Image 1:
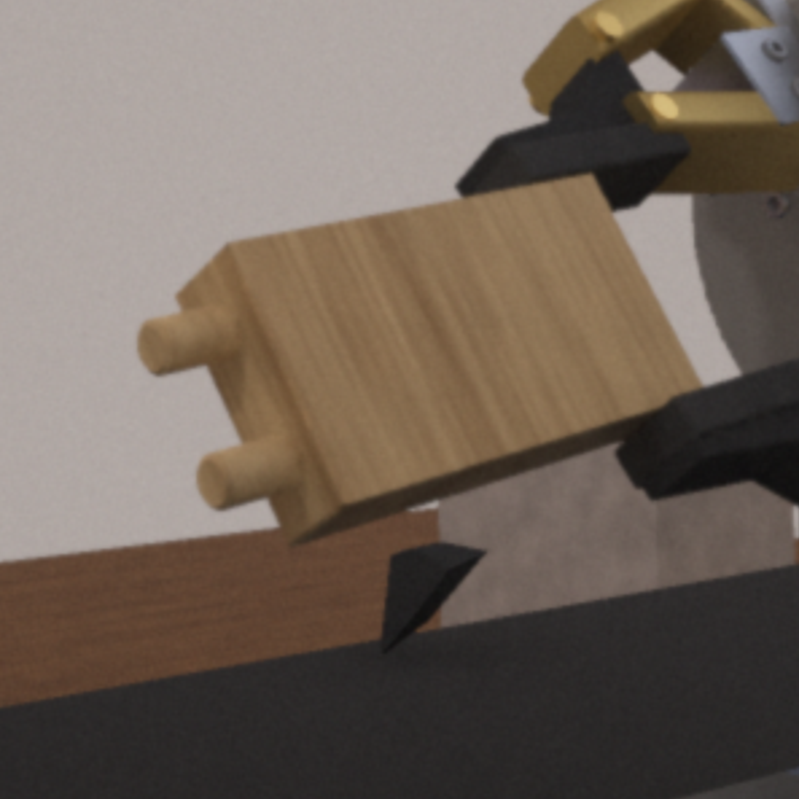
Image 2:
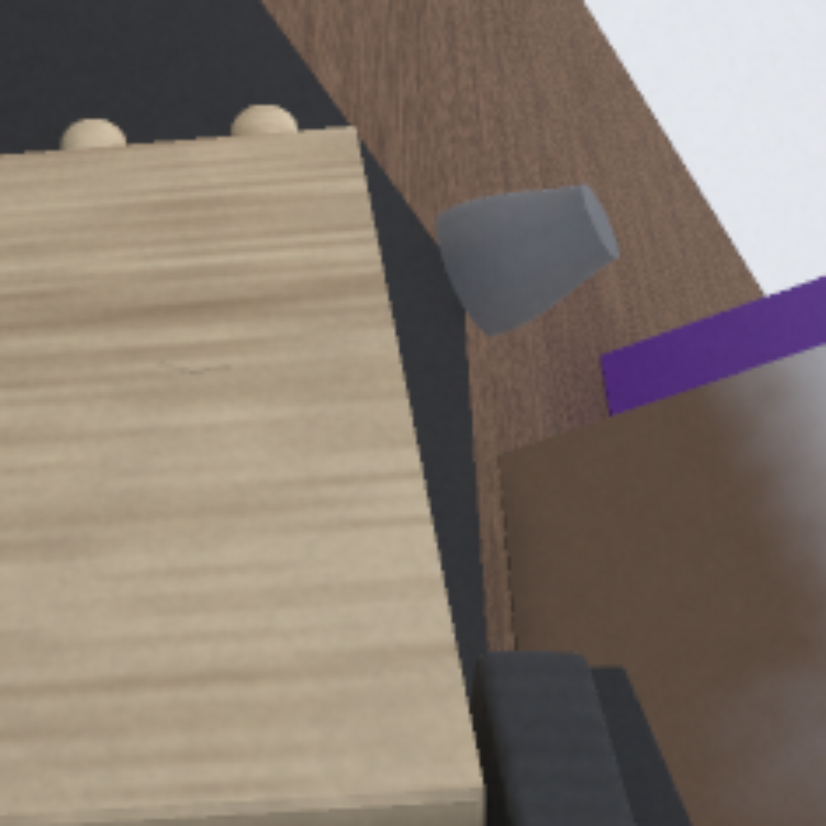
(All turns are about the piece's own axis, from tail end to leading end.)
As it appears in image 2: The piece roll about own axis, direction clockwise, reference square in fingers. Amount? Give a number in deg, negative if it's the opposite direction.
-6.6
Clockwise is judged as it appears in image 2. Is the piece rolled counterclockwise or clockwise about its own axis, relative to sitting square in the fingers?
counterclockwise
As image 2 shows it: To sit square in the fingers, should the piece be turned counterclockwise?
no
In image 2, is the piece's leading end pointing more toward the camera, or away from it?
away
